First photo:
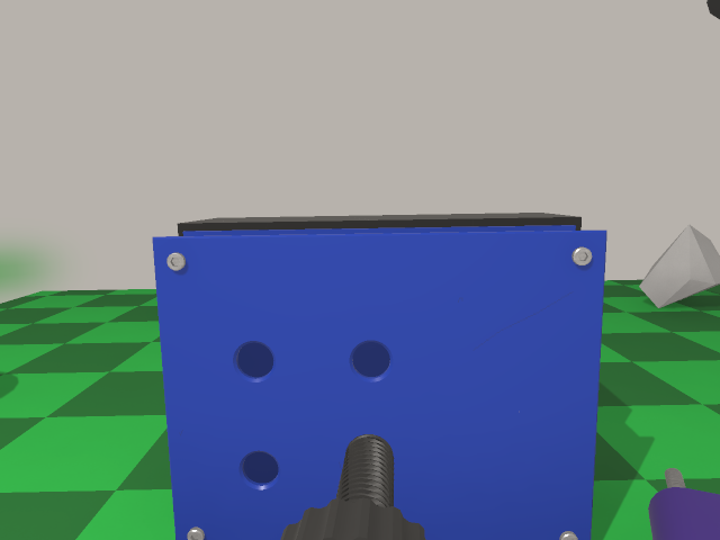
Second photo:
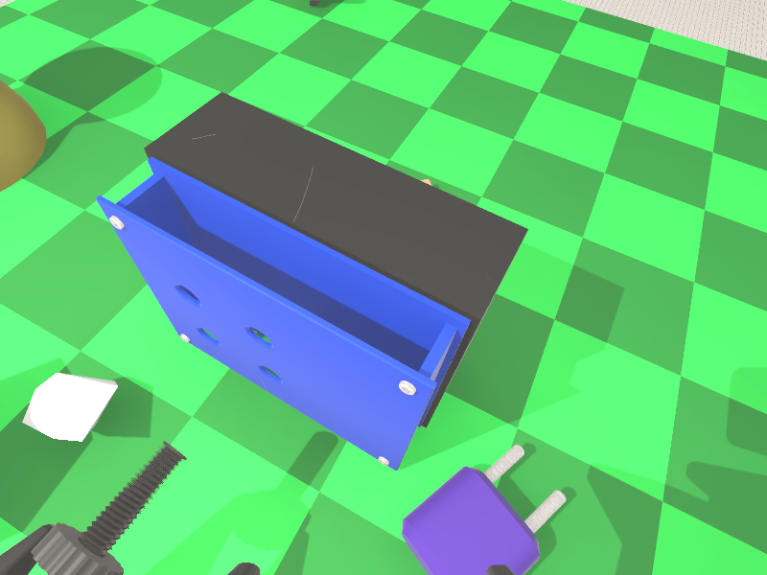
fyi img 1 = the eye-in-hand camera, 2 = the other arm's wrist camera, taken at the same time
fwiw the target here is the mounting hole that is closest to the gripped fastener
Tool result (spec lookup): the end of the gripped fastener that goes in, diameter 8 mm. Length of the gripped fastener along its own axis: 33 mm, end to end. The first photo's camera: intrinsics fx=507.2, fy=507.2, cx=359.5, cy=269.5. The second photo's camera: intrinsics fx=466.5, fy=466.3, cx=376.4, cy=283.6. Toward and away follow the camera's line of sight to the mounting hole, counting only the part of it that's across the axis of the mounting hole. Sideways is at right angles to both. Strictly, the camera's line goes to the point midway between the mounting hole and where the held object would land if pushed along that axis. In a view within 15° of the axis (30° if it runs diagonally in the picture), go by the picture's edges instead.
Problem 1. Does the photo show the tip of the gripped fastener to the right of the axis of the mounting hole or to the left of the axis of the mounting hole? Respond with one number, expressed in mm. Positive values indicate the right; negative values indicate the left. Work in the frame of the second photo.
1.8
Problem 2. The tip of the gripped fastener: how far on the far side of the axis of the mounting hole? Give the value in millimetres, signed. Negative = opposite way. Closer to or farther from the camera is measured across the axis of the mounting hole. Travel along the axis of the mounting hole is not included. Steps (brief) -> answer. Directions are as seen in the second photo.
The second photo: leading end at (175, 449), mounting hole at (259, 337)
The first photo: leading end at (369, 456), mounting hole at (371, 361)
Let g be the gap along the axis, d the offset away from the second photo's camera, and s the offset to the right in the second photo
s ≈ 1.8 mm
In the second photo it looks 35.2 mm out along the axis: 0.96 g + 0.29 d = 35.2
In the first photo it looks 14.9 mm out along the axis: 0.32 g + 0.9 d + 0.31 s = 14.9
Solving: g = 35.7 mm, d = 3.2 mm
Final answer: 3.2
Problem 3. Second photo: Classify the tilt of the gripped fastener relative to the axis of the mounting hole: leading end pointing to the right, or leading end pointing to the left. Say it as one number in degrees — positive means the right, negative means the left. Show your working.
Leading end at (175, 449)
30 mm back along its center line: (77, 563)
If it were straight, that would be at (80, 566)
The difference has a component of 3.8 px to the left
At about 4.46 px/mm, that's 3.8 / 4.46 = 0.9 mm
Its back end leans asin(0.9 / 30) = 2° that way, so its leading end points to the right
Final answer: 2
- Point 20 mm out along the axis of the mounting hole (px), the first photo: (369, 395)
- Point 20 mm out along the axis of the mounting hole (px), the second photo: (212, 393)
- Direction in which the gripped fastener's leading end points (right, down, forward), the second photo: [0.53, -0.68, 0.50]
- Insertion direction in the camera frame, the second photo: [0.50, -0.70, 0.51]
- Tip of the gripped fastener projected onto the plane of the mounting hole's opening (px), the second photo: (262, 344)
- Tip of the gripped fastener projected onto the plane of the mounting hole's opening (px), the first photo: (373, 377)
